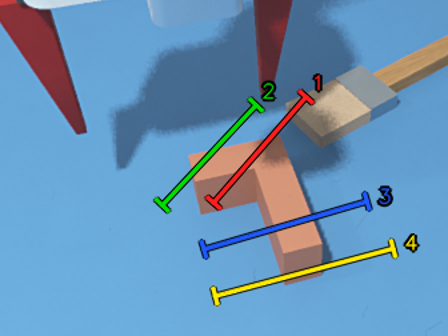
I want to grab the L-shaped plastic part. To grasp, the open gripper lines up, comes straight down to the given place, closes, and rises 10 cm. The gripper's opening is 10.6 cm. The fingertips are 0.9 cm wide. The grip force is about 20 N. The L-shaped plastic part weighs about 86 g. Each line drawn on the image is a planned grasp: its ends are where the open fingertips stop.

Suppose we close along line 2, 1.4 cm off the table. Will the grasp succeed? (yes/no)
no
